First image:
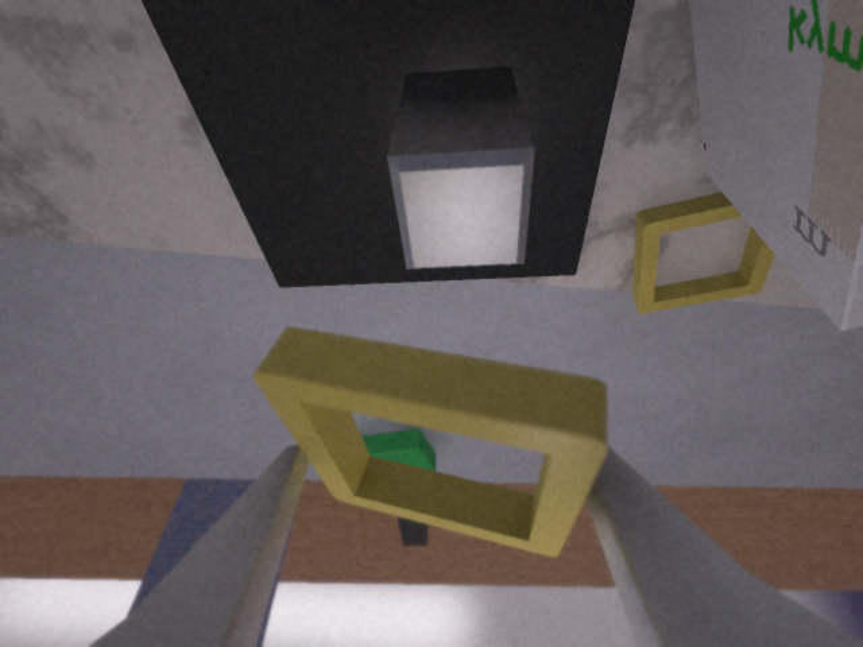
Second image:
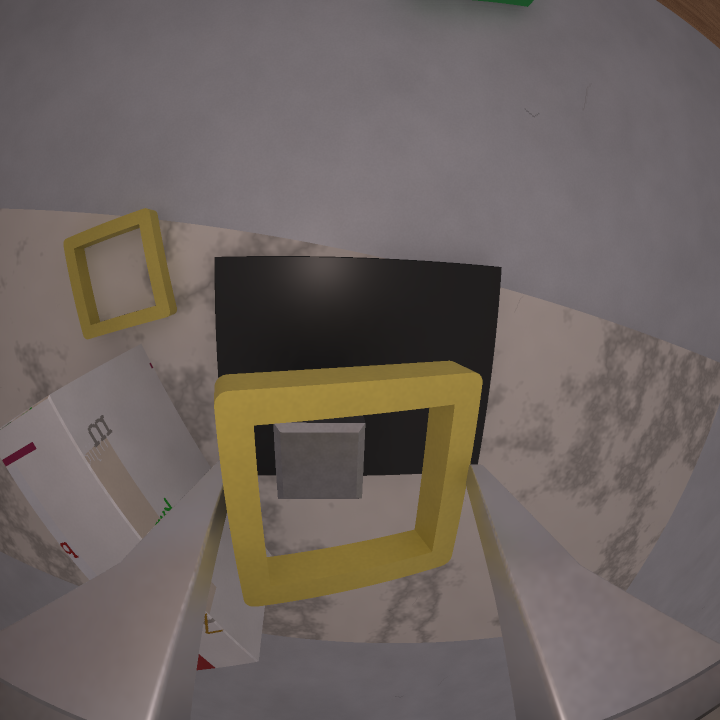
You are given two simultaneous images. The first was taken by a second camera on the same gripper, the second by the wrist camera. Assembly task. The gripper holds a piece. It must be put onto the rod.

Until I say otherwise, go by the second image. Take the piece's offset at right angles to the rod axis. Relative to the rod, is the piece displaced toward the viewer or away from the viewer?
Toward the viewer
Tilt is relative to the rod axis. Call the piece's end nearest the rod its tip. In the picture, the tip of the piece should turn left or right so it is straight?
right
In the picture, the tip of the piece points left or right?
left
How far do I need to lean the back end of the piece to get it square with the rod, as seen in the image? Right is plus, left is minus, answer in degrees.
-14°
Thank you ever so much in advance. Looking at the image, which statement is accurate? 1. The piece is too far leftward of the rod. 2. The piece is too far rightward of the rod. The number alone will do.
2
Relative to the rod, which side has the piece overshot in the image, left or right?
Right
